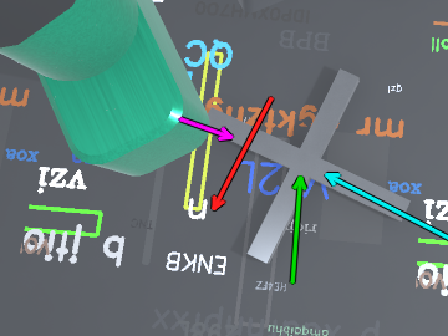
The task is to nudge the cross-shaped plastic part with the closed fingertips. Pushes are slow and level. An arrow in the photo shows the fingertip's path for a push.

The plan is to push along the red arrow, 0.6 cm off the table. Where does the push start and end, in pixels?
From (271, 98) to (214, 208)

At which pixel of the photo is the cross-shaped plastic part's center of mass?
(305, 163)

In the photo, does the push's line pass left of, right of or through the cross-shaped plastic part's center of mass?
Left of it

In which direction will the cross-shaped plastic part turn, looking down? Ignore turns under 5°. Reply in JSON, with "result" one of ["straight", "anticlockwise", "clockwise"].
{"result": "anticlockwise"}
